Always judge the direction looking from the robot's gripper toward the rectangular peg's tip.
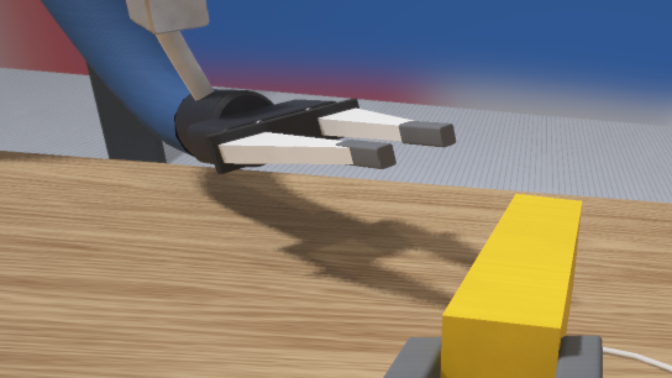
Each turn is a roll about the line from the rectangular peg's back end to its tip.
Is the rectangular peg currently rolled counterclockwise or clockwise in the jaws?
clockwise

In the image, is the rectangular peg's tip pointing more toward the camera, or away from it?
away
